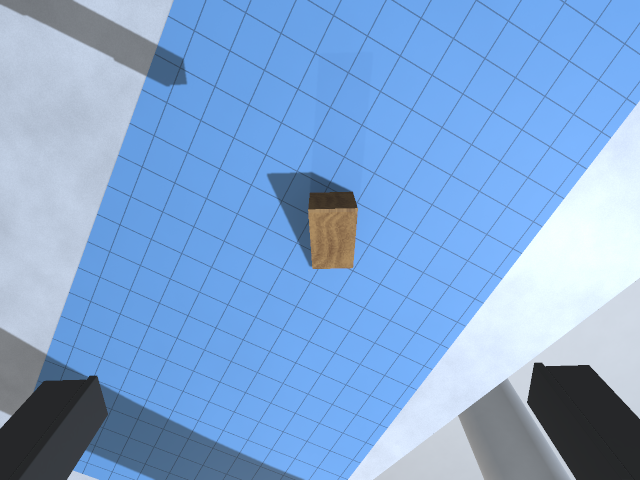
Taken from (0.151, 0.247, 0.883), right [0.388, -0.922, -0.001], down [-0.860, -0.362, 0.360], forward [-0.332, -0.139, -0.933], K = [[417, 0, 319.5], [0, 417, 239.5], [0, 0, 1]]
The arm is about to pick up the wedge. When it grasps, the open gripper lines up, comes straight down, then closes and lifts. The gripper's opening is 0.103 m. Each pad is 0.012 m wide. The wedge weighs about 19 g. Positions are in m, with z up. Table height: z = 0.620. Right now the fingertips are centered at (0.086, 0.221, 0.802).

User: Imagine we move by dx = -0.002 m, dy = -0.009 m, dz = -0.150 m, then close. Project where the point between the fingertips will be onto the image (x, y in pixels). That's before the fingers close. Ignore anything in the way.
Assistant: (330, 217)

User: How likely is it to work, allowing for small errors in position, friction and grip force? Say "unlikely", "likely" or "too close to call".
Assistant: likely

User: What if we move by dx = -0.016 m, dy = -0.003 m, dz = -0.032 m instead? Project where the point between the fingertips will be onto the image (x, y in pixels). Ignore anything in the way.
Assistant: (304, 360)

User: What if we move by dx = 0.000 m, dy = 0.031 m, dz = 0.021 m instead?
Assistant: (158, 414)

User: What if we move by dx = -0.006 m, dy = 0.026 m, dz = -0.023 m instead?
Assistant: (225, 322)

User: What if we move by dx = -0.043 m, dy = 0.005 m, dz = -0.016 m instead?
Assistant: (249, 450)

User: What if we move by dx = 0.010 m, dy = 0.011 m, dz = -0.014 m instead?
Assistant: (290, 308)

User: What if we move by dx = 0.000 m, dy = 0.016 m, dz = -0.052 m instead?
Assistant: (274, 272)
